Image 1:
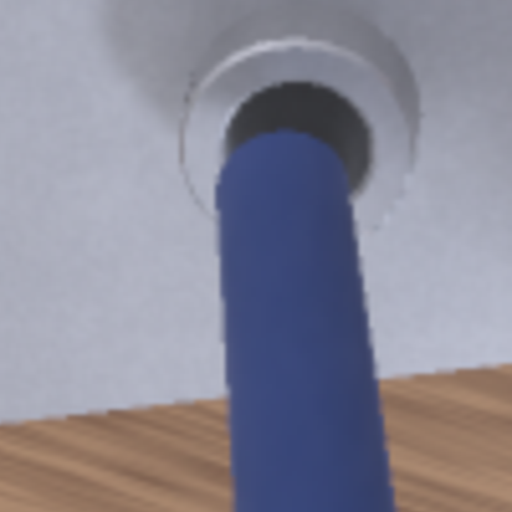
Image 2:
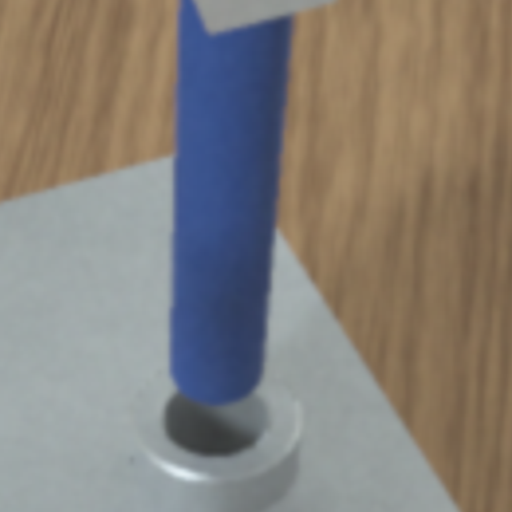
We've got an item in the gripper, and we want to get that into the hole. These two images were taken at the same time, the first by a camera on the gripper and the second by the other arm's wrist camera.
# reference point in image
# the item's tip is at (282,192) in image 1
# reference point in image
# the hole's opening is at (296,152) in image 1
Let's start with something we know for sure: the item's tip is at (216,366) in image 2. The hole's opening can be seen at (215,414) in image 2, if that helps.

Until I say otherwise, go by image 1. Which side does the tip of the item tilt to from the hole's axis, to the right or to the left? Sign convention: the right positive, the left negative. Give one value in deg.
-7.4
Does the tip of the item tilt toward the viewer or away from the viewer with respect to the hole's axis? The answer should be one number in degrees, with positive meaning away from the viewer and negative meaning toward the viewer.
1.0
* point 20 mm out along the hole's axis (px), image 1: (271,295)
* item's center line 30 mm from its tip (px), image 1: (306,430)
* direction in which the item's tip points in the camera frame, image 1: [0.03, -0.60, 0.80]
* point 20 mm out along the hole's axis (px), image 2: (217,263)
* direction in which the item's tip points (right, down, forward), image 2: [0.06, 0.58, 0.81]
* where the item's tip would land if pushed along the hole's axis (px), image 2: (215,410)
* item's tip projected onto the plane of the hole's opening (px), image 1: (289,150)
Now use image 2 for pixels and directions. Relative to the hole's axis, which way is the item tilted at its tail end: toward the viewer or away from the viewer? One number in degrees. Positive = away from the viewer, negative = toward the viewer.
-7.3
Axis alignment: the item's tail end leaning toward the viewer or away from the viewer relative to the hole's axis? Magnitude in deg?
toward, 7.3°
